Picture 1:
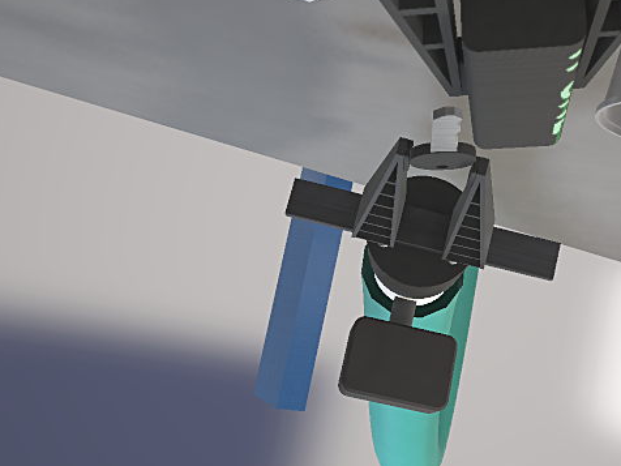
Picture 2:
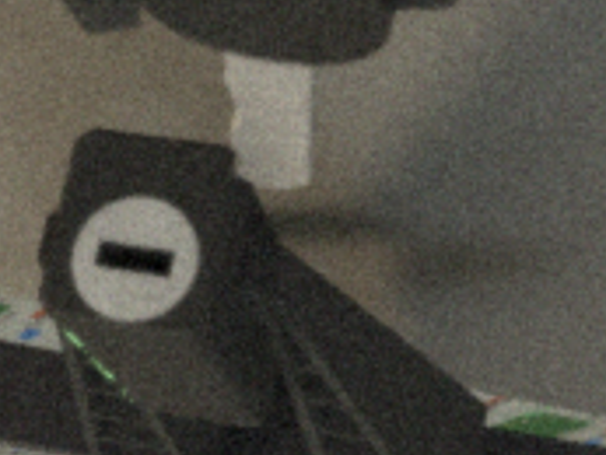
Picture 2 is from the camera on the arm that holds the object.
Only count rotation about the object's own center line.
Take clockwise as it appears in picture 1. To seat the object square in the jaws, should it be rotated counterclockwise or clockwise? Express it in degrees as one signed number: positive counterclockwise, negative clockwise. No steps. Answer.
-15
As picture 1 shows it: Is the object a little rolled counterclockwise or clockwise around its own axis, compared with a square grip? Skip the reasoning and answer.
Counterclockwise
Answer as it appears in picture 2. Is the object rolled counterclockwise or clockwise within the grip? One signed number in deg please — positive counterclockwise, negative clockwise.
-15
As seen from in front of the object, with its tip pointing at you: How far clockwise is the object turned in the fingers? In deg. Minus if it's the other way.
-15
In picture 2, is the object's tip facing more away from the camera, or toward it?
Away
